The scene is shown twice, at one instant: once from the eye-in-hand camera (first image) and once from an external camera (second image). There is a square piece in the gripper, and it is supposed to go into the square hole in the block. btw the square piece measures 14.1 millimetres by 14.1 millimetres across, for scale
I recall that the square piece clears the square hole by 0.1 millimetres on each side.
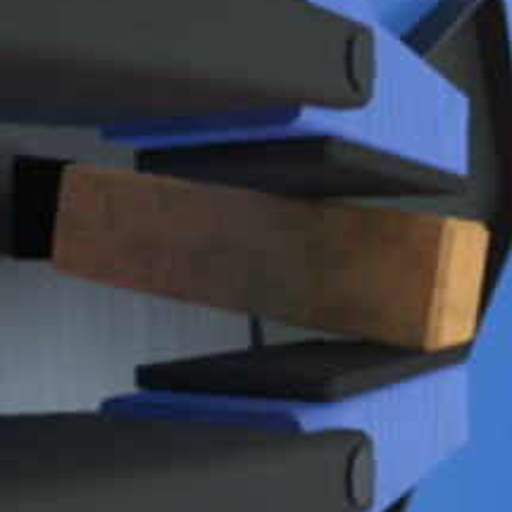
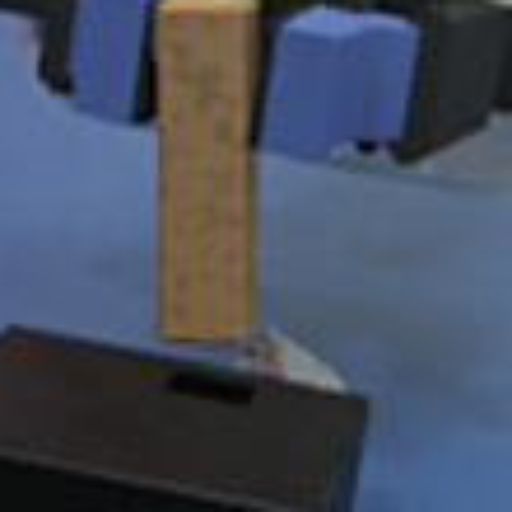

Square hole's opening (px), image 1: [46, 208]
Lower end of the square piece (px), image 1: [86, 219]
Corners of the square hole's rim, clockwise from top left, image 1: [11, 152], [80, 161], [79, 260], [10, 261]
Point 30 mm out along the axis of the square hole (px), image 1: [219, 200]
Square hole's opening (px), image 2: [210, 388]
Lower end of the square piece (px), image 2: [208, 335]
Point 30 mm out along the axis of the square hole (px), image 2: [239, 209]
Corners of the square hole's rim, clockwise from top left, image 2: [175, 369], [260, 386], [246, 407], [159, 389]
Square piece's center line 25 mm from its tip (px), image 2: [208, 182]
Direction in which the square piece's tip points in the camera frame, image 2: [-0.02, 0.96, 0.27]
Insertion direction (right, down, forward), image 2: [-0.18, 0.94, 0.28]
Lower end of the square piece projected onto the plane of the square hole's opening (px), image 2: [200, 385]
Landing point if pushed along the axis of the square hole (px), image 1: [43, 221]

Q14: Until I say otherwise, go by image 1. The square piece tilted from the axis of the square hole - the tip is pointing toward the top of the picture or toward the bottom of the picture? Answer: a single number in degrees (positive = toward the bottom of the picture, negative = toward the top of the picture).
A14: -9

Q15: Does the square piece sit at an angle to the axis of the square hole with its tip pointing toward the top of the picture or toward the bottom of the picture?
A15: Up

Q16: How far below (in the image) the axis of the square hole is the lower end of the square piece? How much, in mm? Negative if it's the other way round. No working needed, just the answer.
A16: +1.7

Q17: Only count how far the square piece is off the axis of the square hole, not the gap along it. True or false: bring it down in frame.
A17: False
